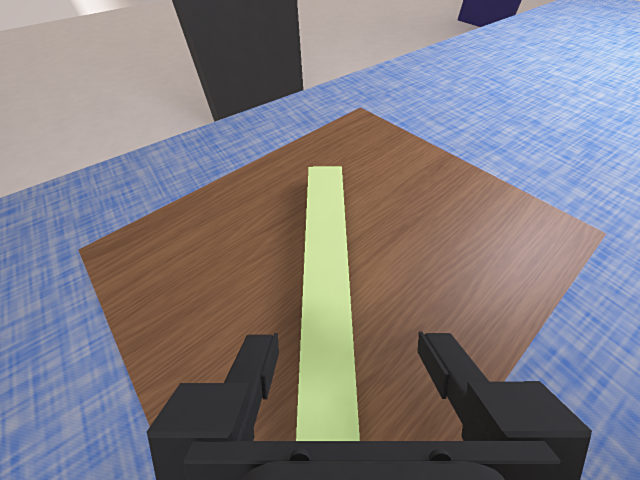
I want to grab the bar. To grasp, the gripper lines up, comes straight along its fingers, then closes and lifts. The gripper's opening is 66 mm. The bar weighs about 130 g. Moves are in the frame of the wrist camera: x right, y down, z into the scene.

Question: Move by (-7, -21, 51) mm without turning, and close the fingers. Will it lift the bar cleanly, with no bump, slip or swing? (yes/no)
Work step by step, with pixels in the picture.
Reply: Open fingertips: (278, 282) and (379, 281)
Their height above the table: 29 mm
Way in: clear.
Between the pads: nothing. They close 7 mm to the side of it.
Answer: no

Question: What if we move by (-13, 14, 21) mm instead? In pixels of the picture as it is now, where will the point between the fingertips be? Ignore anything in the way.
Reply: (321, 353)

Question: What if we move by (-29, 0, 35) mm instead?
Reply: (293, 320)
